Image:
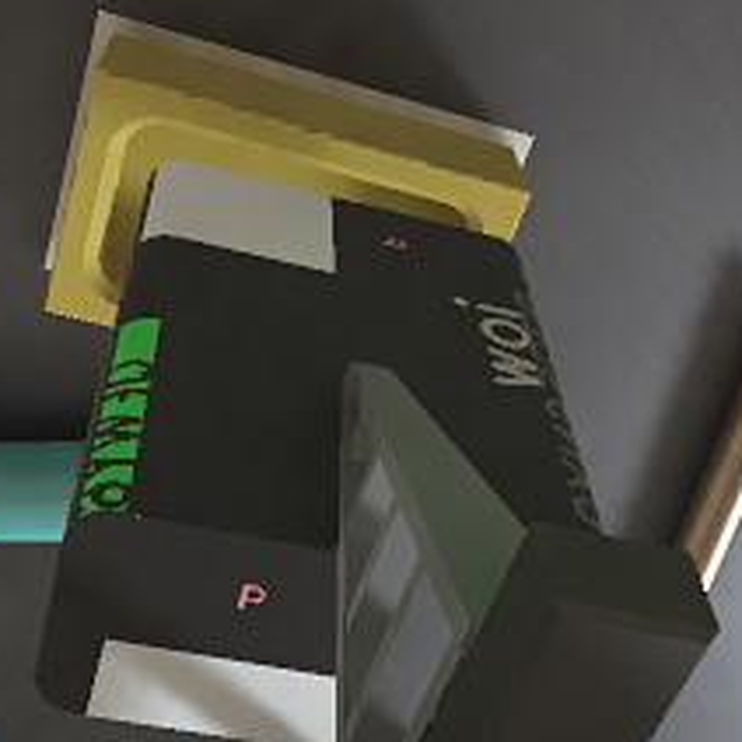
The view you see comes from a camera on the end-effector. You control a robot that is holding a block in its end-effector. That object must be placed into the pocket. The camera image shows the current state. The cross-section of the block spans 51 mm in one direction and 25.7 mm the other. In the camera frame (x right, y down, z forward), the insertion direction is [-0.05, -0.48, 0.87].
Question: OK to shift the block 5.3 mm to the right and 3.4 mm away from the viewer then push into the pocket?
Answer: Not yet. That move goes the wrong way. Swing the block's rear end 4.1° toward the viewer, pivoting on its leading end. Shift the block 5.3 mm to the left and 3.4 mm away from the viewer. Then guide it straight in.
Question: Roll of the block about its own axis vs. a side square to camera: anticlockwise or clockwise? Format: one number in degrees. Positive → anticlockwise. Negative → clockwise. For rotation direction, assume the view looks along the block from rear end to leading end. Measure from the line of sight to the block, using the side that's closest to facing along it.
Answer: -16.9
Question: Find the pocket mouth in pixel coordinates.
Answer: [284, 252]
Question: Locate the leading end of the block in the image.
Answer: [321, 280]
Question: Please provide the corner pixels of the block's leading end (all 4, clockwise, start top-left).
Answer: [154, 151], [529, 243], [466, 392], [118, 316]
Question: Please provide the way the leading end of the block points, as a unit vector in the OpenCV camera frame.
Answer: [-0.05, -0.54, 0.84]
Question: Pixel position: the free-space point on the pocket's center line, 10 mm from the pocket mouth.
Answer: [283, 283]
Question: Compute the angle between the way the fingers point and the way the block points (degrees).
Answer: 0.0°
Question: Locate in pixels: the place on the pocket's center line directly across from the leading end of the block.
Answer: [283, 303]
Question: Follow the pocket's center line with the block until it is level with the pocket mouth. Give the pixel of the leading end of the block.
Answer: [319, 231]
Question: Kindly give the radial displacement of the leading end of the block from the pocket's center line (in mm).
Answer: 6.3 mm
